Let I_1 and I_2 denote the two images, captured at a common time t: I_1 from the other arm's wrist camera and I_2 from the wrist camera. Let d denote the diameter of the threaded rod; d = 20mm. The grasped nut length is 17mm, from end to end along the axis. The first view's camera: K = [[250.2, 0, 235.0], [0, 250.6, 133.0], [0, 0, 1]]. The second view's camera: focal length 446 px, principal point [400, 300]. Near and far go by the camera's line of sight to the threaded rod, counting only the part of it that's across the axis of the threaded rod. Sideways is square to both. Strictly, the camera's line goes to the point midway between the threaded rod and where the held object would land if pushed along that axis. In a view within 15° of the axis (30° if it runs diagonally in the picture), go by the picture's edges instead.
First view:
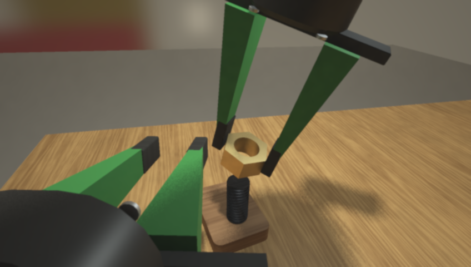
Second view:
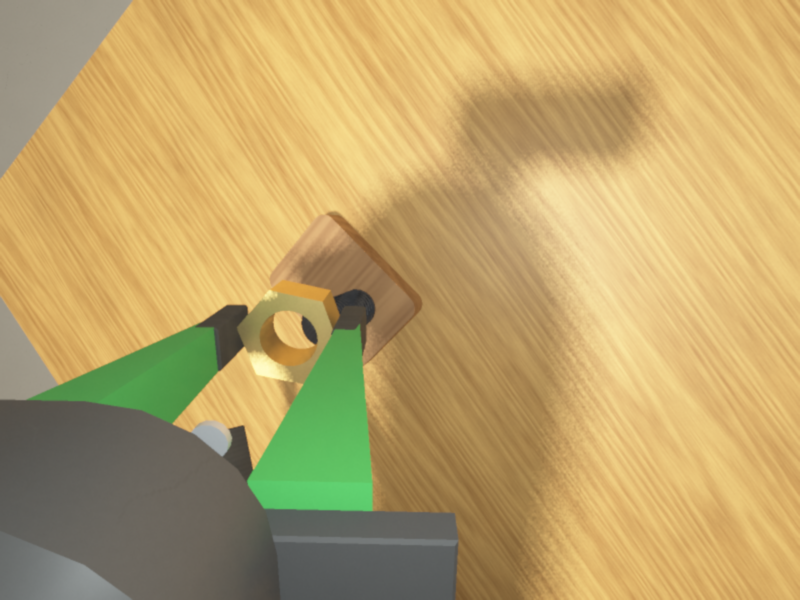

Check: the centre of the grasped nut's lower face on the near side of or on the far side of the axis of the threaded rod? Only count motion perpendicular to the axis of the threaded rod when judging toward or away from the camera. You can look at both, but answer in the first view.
Far side
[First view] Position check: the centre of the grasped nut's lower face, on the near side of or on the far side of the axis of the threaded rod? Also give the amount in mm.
4.0 mm to the far side
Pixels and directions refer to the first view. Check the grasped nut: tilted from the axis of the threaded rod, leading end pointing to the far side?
Yes
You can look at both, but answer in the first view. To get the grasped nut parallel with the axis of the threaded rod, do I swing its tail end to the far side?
Yes
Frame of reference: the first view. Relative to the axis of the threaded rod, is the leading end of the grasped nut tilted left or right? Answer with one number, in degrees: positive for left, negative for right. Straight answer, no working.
13
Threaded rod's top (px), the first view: [238, 180]
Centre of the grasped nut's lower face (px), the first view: [241, 161]
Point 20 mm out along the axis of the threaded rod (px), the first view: [239, 161]
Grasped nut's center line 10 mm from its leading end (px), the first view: [244, 152]
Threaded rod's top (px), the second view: [320, 325]
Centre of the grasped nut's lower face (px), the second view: [300, 323]
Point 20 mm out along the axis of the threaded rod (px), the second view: [296, 336]
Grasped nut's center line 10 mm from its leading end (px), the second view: [293, 332]
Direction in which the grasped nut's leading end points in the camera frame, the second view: [0.02, -0.26, 0.97]
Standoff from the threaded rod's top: 17.1 mm
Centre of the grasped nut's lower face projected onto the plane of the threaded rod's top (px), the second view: [320, 315]
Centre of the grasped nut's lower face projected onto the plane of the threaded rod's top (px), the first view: [240, 177]
